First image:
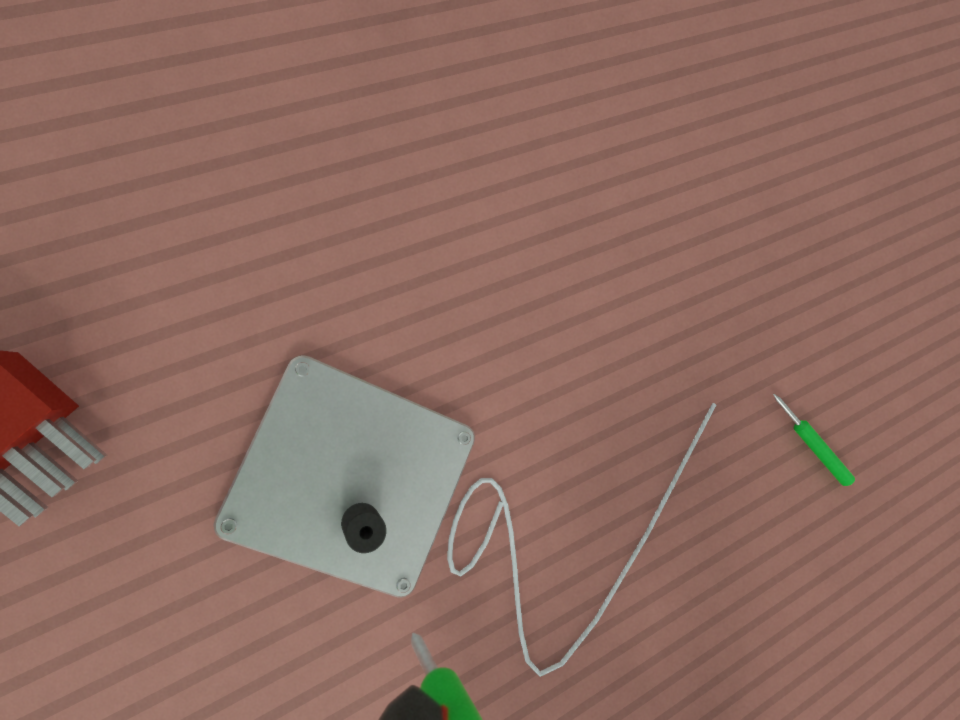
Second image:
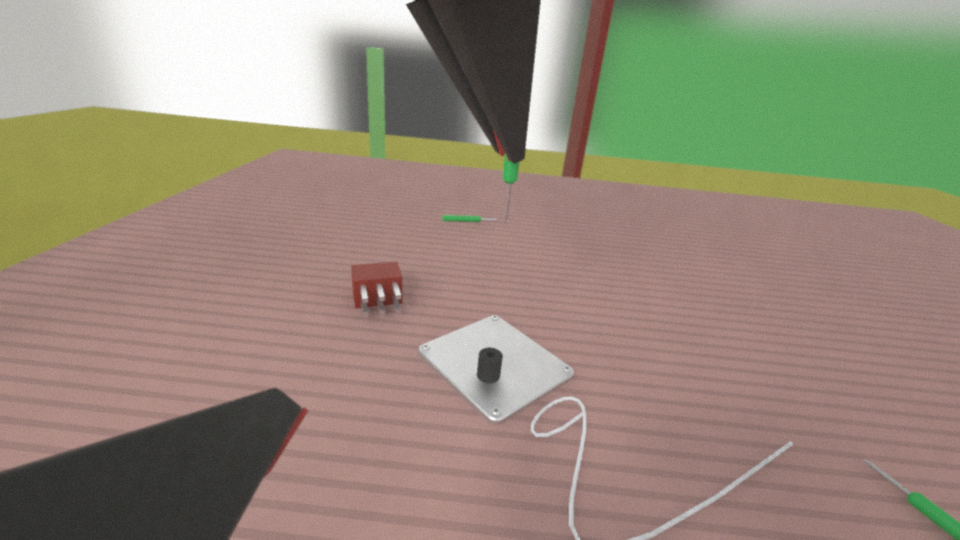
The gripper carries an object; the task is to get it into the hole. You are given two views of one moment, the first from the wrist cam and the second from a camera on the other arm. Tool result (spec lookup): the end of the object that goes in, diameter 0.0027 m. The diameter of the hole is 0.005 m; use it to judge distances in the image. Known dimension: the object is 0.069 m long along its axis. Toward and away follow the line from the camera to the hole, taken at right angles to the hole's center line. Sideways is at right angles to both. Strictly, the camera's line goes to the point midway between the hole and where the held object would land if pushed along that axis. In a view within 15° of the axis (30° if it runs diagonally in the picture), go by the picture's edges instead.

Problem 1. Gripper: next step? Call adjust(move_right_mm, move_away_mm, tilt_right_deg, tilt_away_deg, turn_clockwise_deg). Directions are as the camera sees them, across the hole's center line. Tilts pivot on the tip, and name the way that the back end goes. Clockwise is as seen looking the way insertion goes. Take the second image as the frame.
adjust(0.8, 0.3, 0, 0, 0)
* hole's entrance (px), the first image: (366, 532)
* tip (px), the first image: (413, 633)
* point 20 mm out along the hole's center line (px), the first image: (373, 548)
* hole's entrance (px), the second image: (490, 354)
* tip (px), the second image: (504, 224)
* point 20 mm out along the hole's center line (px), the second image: (494, 327)
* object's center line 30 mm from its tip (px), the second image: (511, 167)
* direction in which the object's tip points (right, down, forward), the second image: [-0.08, 0.89, 0.46]
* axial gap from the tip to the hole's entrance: 85.8 mm
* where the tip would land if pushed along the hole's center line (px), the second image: (489, 354)
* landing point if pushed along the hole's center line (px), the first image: (364, 534)
